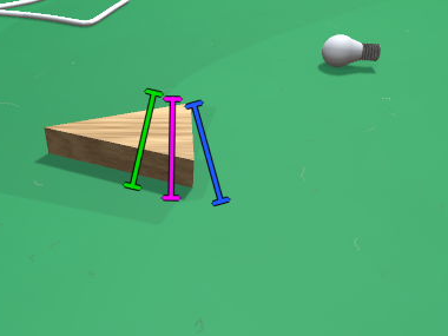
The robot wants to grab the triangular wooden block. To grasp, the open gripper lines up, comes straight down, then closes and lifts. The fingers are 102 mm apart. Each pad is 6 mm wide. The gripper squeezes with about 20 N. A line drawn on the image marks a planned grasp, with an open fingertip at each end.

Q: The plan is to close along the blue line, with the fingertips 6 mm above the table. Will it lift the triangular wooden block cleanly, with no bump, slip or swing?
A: No
